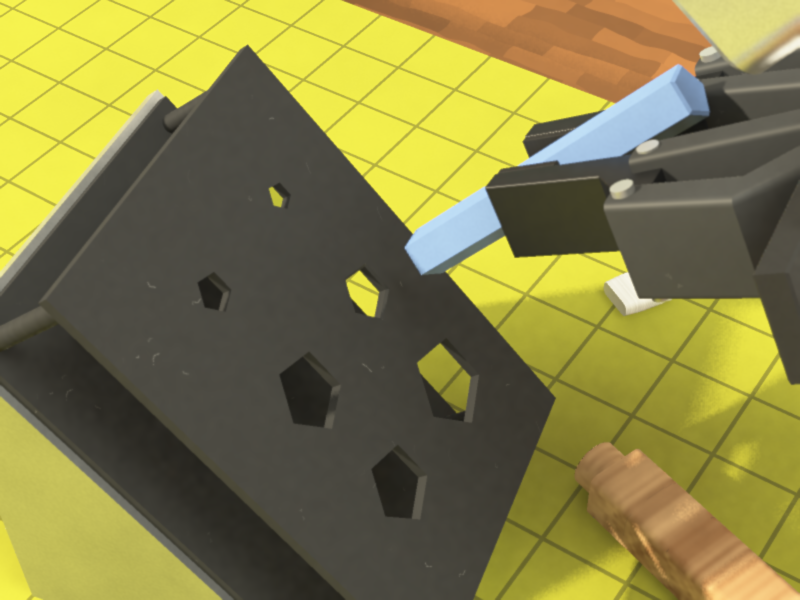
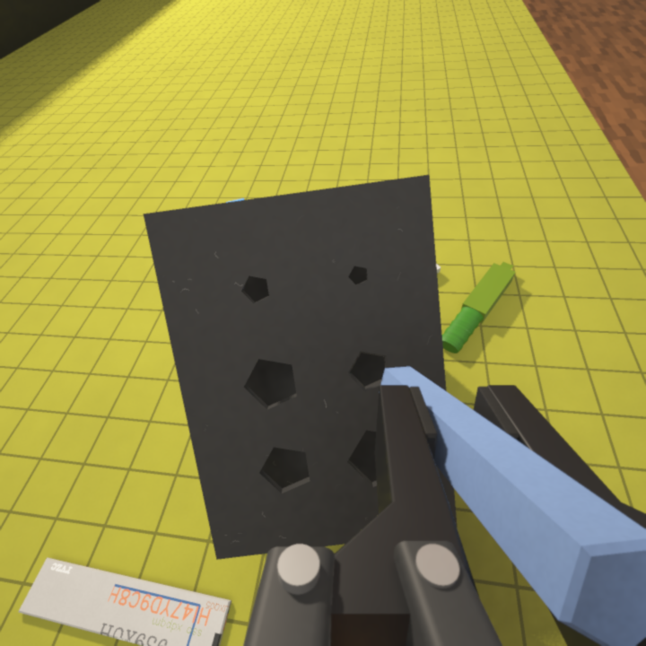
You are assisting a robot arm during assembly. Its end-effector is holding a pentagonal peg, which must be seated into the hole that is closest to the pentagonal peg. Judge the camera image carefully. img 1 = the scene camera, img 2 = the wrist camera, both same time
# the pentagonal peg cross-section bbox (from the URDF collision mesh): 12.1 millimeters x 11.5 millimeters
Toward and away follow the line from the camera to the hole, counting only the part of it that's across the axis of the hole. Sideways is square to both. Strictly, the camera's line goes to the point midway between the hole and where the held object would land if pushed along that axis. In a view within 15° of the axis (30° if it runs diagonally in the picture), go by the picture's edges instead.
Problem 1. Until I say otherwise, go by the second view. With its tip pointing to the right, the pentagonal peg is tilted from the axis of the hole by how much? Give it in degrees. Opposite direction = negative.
-6.0
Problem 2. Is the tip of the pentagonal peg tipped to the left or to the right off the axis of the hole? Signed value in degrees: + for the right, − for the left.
-6.0
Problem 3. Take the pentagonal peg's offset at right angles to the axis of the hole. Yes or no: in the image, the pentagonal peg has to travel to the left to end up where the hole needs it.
Yes
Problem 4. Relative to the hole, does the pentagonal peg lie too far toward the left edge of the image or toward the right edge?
It lies too far toward the right edge.
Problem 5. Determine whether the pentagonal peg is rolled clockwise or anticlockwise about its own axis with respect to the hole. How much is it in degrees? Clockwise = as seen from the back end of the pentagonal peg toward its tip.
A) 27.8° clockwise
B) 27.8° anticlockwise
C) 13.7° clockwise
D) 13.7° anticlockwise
D
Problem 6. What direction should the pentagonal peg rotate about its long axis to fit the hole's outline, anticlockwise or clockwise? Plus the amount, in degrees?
Clockwise, 13.7°
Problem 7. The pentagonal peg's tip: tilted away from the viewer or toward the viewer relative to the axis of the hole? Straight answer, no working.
Away
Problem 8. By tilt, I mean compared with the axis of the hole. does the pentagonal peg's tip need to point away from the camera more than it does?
no
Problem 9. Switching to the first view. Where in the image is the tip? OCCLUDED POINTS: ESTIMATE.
(423, 255)
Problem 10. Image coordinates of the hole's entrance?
(368, 292)
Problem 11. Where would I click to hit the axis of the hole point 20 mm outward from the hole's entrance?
(426, 269)
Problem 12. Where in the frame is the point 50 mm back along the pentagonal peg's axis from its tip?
(577, 160)
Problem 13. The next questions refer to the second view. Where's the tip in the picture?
(397, 383)
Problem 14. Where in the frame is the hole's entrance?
(369, 370)
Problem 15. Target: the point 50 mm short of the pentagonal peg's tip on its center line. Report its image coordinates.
(472, 454)
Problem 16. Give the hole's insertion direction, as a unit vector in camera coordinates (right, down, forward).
[-0.01, -0.18, 0.98]
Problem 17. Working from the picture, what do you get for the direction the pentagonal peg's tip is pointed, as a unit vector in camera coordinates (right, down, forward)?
[-0.07, -0.07, 0.99]
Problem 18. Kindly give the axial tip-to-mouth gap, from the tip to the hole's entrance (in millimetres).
16.1 mm
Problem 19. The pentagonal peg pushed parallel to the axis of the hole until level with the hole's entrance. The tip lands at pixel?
(388, 367)
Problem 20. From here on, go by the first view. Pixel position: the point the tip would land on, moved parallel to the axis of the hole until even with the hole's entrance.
(377, 273)
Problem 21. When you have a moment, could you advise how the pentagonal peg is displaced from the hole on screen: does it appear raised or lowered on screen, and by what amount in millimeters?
Raised, 3.5 mm
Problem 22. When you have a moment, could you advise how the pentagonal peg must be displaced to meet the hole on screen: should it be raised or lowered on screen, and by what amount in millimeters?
Lowered, 3.5 mm
